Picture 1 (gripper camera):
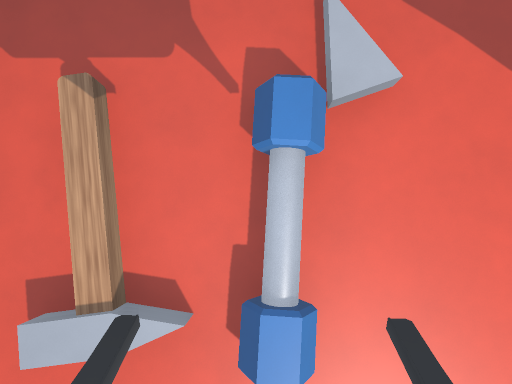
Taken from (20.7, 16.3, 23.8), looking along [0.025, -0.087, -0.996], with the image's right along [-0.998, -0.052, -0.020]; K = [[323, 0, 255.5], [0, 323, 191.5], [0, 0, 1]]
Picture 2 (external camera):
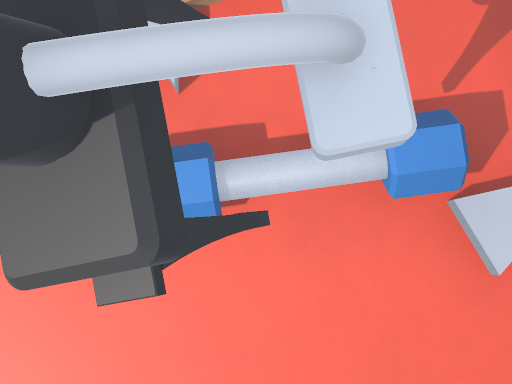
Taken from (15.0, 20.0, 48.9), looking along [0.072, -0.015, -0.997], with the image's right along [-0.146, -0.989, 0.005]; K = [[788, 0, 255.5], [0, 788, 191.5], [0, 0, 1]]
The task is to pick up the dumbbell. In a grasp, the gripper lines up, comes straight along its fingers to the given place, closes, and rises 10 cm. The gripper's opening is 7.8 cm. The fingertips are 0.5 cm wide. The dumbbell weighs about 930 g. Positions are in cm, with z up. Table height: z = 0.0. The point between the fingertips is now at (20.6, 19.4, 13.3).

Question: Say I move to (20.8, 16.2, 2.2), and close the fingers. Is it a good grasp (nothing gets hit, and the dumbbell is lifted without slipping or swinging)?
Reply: Yes

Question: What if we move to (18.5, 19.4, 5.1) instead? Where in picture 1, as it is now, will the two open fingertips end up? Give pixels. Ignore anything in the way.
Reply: (230, 277) and (368, 279)

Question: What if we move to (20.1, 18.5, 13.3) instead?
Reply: (158, 291) and (403, 294)
